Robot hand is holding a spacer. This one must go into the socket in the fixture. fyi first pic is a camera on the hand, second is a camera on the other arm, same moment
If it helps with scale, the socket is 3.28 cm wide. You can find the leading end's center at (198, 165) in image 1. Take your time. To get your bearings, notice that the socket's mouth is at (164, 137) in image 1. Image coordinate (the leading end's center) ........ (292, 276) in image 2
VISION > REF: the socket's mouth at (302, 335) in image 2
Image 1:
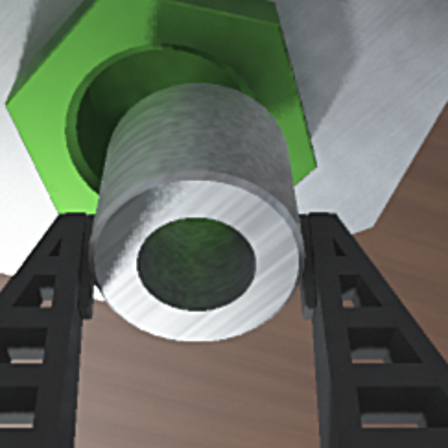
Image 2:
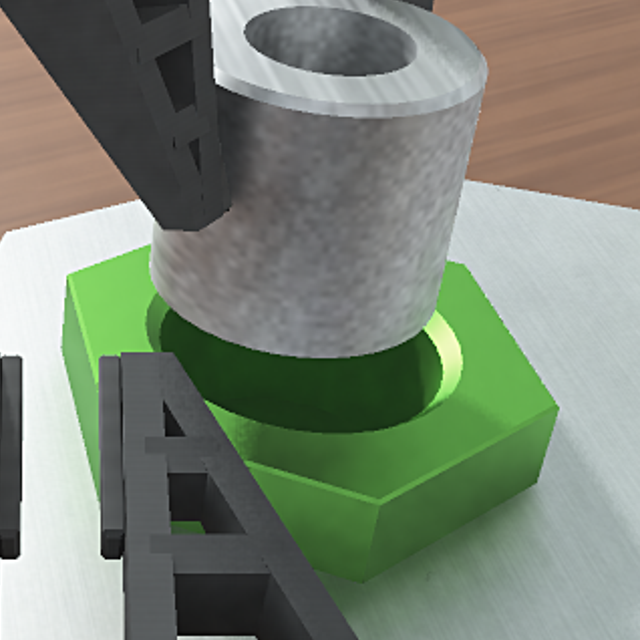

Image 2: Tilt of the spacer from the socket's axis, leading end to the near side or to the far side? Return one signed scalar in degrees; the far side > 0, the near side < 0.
-1
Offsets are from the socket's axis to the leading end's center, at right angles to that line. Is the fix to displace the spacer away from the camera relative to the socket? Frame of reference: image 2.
Yes
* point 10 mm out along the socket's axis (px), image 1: (162, 165)
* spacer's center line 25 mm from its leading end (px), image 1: (196, 255)
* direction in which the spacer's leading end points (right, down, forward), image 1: [0.01, -0.55, 0.83]
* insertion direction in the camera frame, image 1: [0.00, -0.54, 0.84]
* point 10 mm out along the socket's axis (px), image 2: (316, 261)
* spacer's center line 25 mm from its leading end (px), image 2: (326, 63)
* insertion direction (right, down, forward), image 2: [-0.06, 0.83, 0.56]
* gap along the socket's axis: 11 mm
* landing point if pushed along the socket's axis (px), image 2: (277, 360)
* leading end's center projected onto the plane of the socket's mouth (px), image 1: (198, 134)
